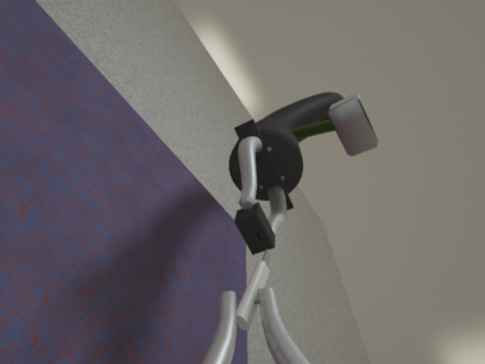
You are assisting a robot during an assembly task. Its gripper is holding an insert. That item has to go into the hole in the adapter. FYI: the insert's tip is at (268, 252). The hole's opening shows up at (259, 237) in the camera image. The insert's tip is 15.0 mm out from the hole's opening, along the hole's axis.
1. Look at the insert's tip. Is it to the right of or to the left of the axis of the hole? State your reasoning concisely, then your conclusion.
Leading end at (268, 252), hole at (259, 237)
Gap along the axis ≈ 15.0 mm
Pushed straight in, it lands at (269, 238)
Its miss has a component of 10.8 px to the right
Scale that way ≈ 1.64 px/mm
Offset = 10.8 / 1.64 = 6.6 mm
Final answer: Right
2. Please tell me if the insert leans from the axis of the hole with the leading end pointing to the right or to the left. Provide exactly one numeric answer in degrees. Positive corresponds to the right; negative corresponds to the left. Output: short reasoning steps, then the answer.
Leading end at (268, 252)
30 mm back along its center line: (252, 295)
If it were straight, that would be at (266, 291)
The difference has a component of 14.0 px to the left
At about 2.12 px/mm, that's 14.0 / 2.12 = 6.6 mm
Its back end leans asin(6.6 / 30) = 13° that way, so its leading end points to the right
Final answer: 13
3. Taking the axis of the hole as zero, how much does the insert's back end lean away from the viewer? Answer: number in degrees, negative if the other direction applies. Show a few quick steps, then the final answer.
Leading end at (268, 252)
30 mm back along its center line: (252, 295)
If it were straight, that would be at (266, 291)
The difference has a component of 7.3 px away from the viewer
At about 1.65 px/mm, that's 7.3 / 1.65 = 4.4 mm
Its back end leans asin(4.4 / 30) = 8° that way, so its leading end points toward the viewer
Final answer: 8
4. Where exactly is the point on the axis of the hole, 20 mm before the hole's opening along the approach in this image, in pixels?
(256, 257)
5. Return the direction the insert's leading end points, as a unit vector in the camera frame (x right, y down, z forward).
[0.34, -0.47, 0.81]
